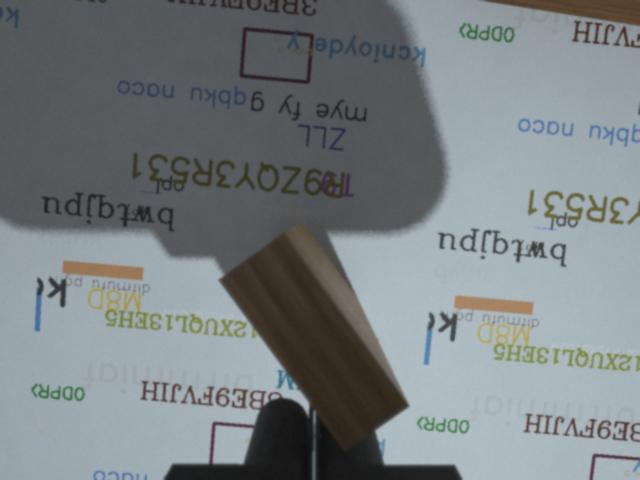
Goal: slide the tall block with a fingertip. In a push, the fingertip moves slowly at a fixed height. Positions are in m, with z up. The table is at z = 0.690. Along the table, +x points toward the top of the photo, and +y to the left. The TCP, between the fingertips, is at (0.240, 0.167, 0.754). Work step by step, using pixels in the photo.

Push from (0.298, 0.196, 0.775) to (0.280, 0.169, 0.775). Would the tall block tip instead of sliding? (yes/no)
Center of mass: (315, 293)
Path: (174, 204) to (305, 290)
The push is 0.085 m up, and the edge of the base is 0.020 m past the center of mass.
Tipping takes table friction over about 0.2, and most tables have more.
Answer: yes
